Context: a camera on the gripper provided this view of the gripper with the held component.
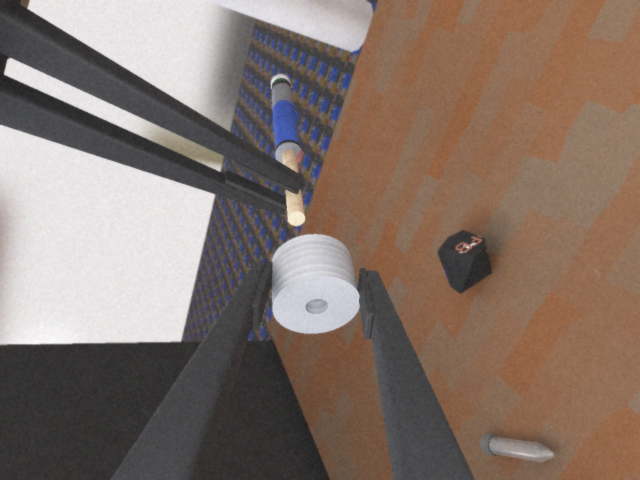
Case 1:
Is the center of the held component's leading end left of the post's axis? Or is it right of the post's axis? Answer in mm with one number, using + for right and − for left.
3.0

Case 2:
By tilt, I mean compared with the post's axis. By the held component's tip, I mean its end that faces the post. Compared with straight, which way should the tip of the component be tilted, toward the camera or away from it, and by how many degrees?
Away from the camera, 5°

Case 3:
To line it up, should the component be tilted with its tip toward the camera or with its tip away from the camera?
Tilt it 5° with its tip away from the camera.

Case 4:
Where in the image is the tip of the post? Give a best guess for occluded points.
(296, 218)

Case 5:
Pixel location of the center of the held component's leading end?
(311, 263)

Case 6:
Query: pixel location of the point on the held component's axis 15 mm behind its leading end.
(315, 300)

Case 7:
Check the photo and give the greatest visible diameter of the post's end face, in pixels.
17 px

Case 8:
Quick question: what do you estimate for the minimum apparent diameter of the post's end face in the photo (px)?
14 px

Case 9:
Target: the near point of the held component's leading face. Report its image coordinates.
(307, 234)

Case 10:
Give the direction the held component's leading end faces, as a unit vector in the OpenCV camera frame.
[-0.11, -0.66, 0.74]

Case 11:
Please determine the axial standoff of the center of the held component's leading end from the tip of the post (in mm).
26.9 mm

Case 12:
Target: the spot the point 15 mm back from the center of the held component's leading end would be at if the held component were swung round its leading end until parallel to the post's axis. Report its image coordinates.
(315, 297)

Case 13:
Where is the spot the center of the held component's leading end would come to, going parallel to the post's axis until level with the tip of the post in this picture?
(304, 216)
